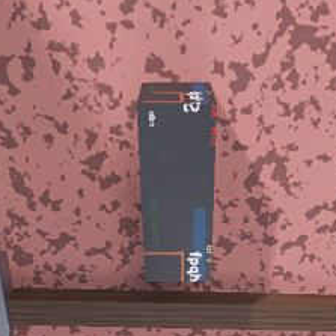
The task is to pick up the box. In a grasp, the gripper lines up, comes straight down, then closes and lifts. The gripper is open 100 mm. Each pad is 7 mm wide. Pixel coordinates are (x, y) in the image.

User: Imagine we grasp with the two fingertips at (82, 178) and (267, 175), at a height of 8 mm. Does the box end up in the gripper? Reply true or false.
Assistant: true
